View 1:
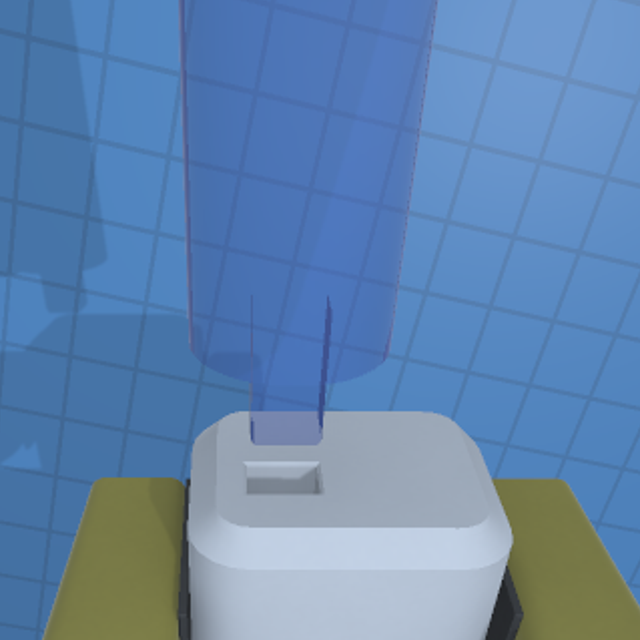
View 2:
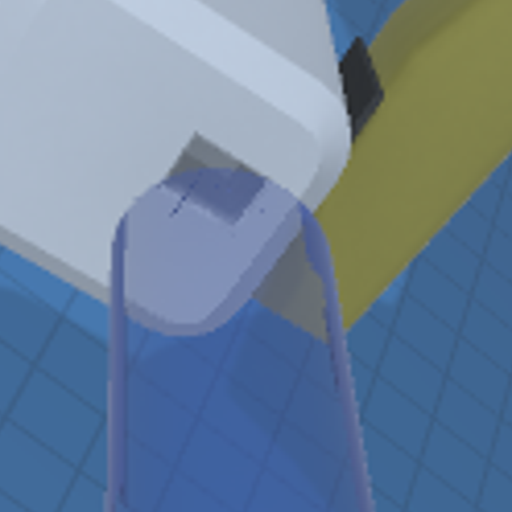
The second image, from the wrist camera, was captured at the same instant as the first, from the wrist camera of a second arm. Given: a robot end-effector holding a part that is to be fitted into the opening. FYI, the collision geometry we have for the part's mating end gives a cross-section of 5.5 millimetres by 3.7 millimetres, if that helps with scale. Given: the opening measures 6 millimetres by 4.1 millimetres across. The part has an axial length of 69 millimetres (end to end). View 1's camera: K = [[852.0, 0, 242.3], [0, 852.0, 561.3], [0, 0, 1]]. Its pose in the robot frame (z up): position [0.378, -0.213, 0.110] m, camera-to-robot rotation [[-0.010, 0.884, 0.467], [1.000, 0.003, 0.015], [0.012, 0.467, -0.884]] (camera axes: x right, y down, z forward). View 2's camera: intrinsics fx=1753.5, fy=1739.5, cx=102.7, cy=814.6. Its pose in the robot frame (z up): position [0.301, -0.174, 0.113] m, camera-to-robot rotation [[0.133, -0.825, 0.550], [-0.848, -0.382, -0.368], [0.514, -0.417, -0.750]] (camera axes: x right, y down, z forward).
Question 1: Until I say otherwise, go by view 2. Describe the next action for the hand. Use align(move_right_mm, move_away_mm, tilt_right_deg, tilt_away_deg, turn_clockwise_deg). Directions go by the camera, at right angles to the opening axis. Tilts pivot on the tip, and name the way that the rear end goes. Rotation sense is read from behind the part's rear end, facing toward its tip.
align(0.0, 0.0, 0, 0, 0)
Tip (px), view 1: (284, 433)
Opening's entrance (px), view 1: (282, 477)
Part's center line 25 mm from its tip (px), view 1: (303, 80)
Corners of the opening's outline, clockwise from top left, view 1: (246, 463), (316, 463), (320, 492), (247, 492)
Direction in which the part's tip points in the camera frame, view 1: [-0.01, 0.75, 0.66]
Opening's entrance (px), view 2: (215, 184)
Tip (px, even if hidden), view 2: (217, 212)
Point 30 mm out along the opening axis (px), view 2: (232, 419)
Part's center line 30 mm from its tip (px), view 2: (236, 461)
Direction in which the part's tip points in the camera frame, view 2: [0.01, -0.71, 0.71]
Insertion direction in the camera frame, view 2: [0.01, -0.71, 0.71]
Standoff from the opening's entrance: 0.0043 m
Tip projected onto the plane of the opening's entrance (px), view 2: (215, 184)
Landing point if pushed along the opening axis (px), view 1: (282, 477)
